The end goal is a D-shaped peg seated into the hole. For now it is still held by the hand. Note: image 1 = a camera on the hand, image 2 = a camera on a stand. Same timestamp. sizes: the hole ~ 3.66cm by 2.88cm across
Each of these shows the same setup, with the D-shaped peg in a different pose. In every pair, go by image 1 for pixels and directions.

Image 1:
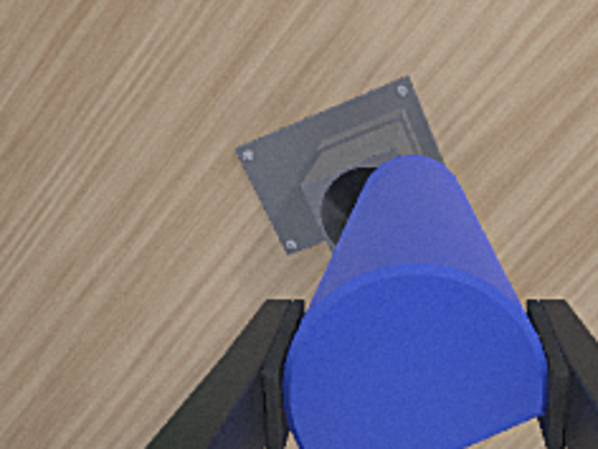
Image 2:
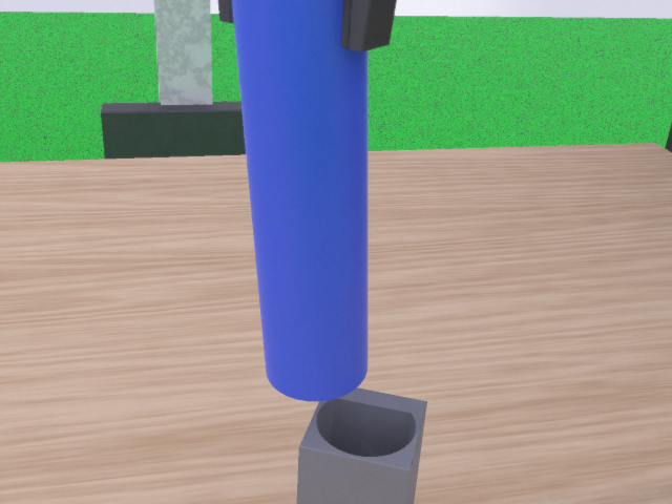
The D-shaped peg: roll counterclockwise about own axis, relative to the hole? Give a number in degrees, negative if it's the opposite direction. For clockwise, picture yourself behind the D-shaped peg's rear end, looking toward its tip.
+2

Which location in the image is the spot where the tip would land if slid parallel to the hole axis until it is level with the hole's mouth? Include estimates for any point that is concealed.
(412,190)

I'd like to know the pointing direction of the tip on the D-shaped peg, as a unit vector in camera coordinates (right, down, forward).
[-0.01, -0.16, 0.99]

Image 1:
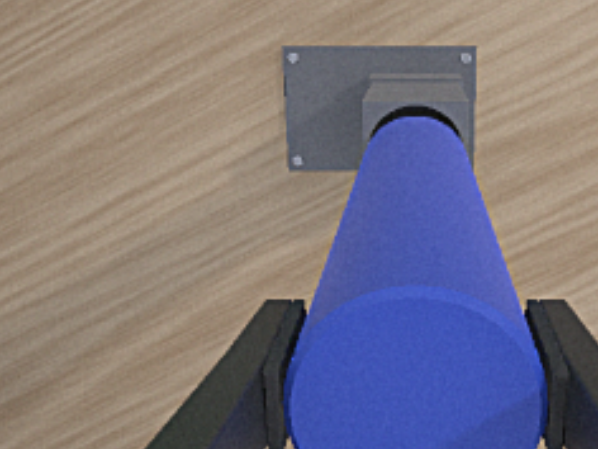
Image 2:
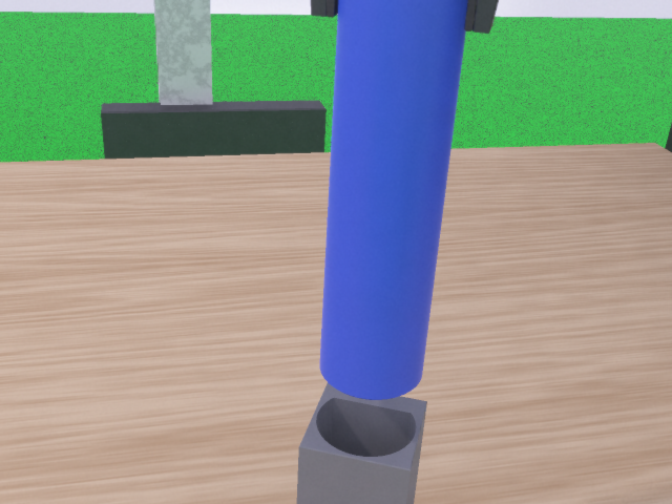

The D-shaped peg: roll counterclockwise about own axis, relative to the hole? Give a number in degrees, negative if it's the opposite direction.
0

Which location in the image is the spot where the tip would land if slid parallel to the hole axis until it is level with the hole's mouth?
(415,153)

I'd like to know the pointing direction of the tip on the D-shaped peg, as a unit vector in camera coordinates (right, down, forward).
[0.00, -0.27, 0.96]

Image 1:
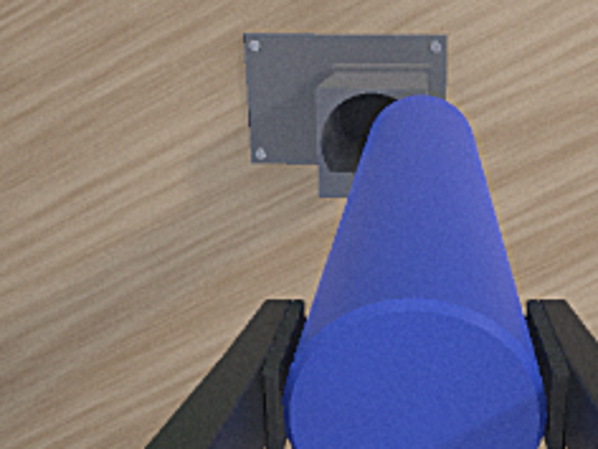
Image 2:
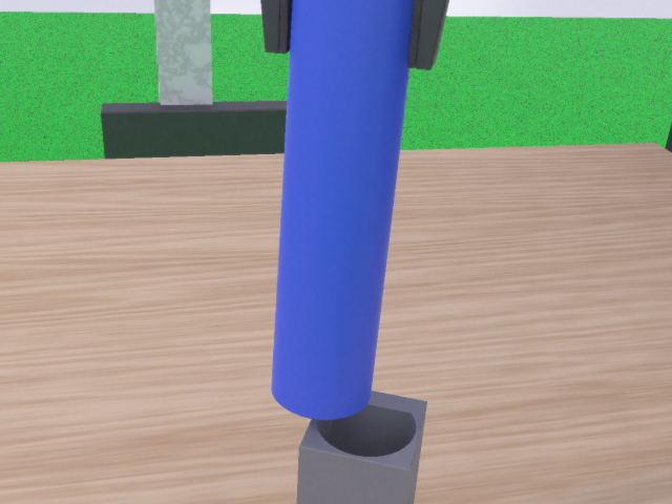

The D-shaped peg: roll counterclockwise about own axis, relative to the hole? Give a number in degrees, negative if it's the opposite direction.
0

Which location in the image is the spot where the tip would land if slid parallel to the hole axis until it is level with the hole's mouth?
(421,141)

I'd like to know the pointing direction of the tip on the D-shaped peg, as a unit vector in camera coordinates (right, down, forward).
[0.02, -0.33, 0.95]

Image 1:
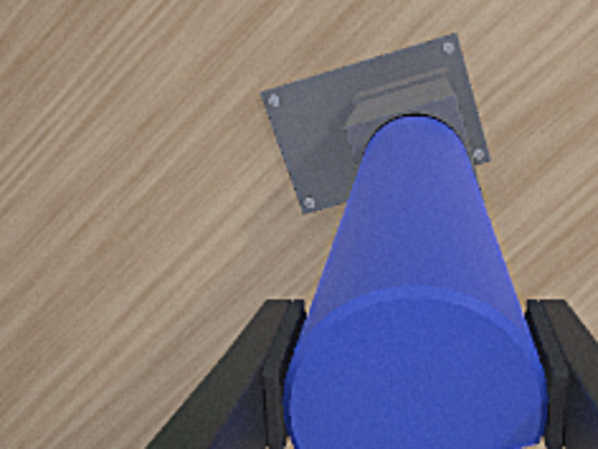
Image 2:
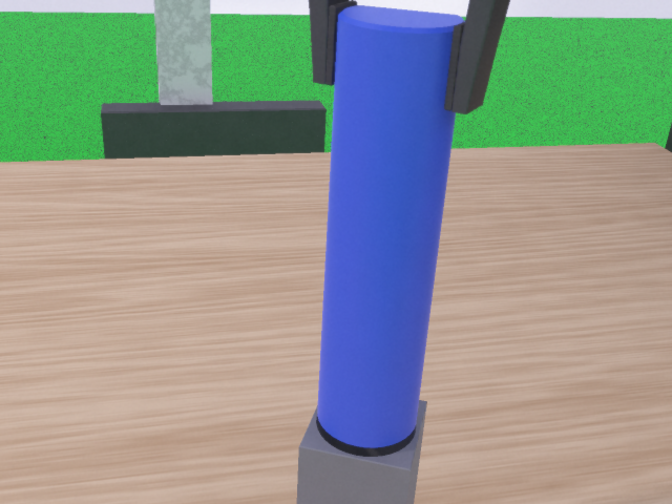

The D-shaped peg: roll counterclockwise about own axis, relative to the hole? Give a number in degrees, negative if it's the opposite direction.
0

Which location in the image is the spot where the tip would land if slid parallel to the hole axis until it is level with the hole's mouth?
(415,166)

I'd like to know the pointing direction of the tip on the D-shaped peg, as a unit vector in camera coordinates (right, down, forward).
[0.00, -0.27, 0.96]

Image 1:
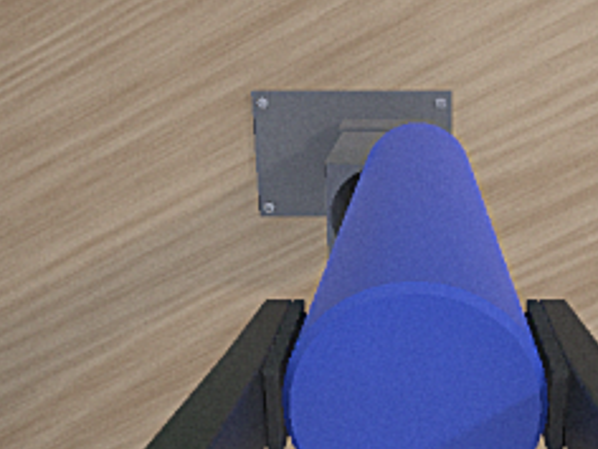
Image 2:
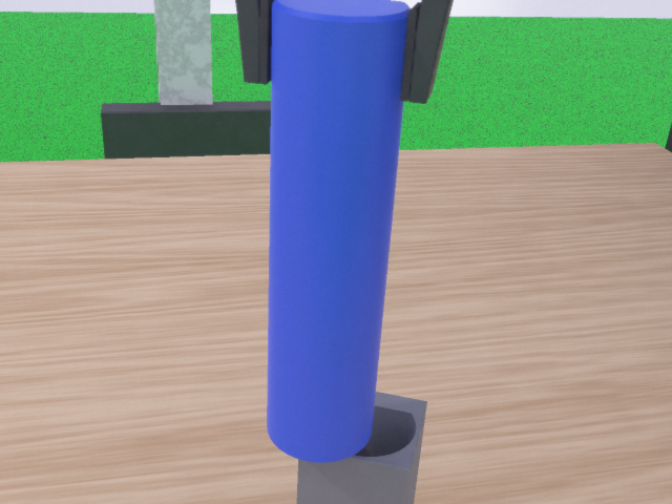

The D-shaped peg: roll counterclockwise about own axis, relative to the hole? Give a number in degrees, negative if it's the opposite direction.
0

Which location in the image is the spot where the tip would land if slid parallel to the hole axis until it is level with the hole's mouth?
(417,169)

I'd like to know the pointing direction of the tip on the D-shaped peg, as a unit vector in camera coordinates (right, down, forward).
[0.01, -0.25, 0.97]
